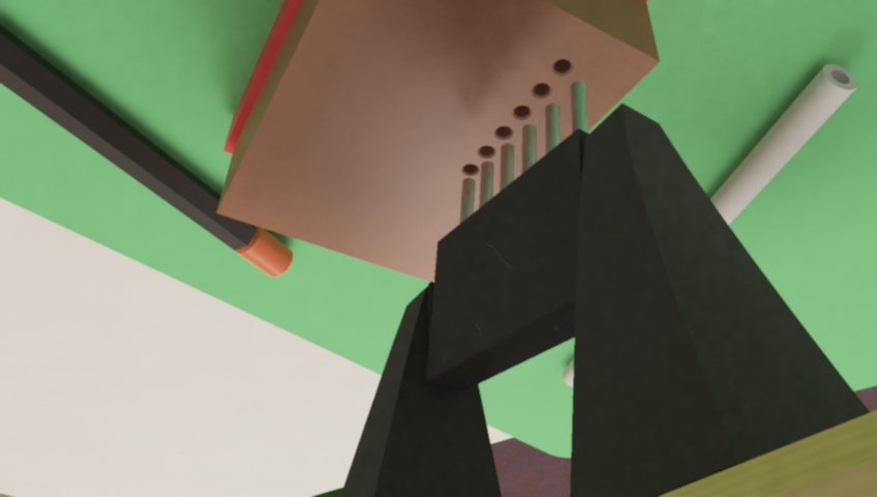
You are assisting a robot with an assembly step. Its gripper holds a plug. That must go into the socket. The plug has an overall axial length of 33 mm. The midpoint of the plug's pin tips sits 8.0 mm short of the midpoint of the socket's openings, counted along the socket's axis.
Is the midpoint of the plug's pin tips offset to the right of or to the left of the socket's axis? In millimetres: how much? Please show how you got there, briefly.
Leading end at [518, 138], socket at [512, 123]
Gap along the axis ≈ 8.0 mm
Pushed straight in, it lands at [516, 99]
Its miss has a component of 4.8 px right
Scale that way ≈ 6.6 px/mm
Offset = 4.8 / 6.6 = 0.7 mm
Answer: 0.7 mm right

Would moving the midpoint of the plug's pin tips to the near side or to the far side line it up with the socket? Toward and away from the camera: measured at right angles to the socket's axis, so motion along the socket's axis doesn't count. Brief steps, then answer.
Leading end at [518, 138], socket at [512, 123]
Gap along the axis ≈ 8.0 mm
Pushed straight in, it lands at [516, 99]
Its miss has a component of 23.0 px to the near side
Scale that way ≈ 4.81 px/mm
Offset = 23.0 / 4.81 = 4.8 mm
Answer: Far side

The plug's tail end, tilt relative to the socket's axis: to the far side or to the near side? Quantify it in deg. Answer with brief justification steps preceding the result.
If it were straight, the plug would be seen about 46° from end-on
It's seen about 49° from end-on
Its tail end leans 49 - 46 = 3° to the far side, so its leading end points to the near side
Answer: 3 deg to the far side

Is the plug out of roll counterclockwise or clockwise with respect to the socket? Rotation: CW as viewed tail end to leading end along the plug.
Clockwise
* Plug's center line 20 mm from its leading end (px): [516, 258]
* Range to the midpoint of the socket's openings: 11.3 cm
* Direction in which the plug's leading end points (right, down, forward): [0.07, -0.85, 0.52]
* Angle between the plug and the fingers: 8 deg
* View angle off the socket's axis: 45 deg
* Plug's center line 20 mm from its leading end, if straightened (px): [523, 252]
